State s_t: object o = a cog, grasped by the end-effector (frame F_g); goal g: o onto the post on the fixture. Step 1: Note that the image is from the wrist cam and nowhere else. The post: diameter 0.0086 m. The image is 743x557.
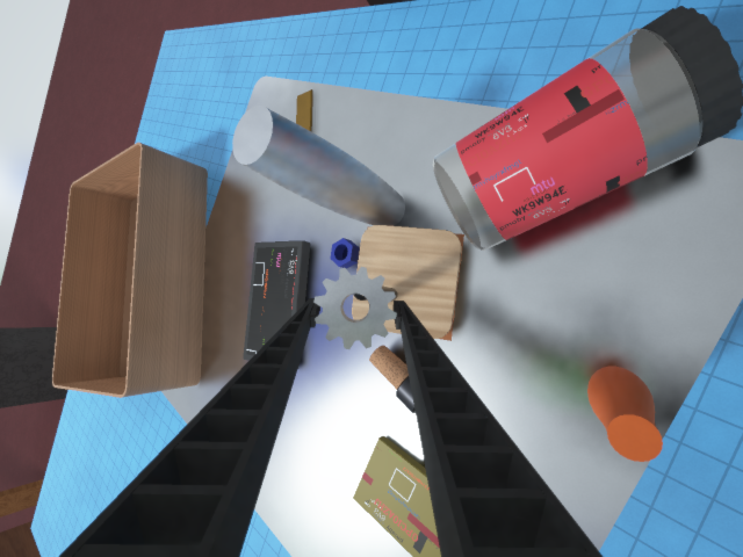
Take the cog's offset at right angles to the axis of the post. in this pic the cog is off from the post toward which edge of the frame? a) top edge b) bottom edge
b

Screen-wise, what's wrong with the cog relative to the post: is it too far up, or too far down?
It's too far down on the screen.

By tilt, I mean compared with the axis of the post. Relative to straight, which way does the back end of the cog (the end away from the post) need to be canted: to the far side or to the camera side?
Far side
